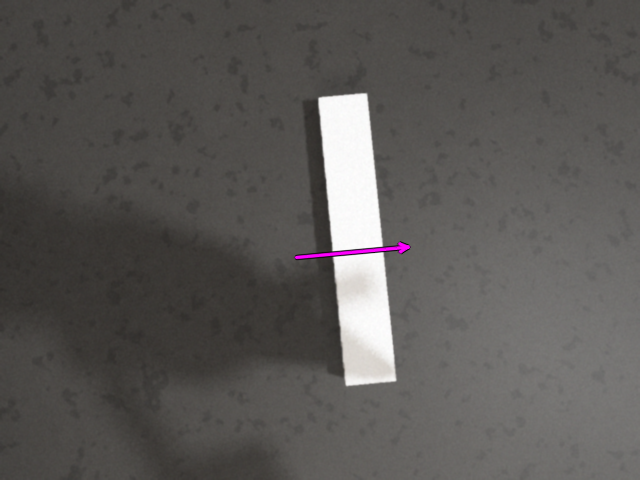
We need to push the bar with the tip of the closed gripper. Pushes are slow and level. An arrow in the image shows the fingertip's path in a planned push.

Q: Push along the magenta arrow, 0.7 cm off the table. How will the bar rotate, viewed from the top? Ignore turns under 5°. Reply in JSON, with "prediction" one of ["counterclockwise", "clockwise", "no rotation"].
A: {"prediction": "counterclockwise"}

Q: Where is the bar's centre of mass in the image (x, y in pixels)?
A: [355, 237]
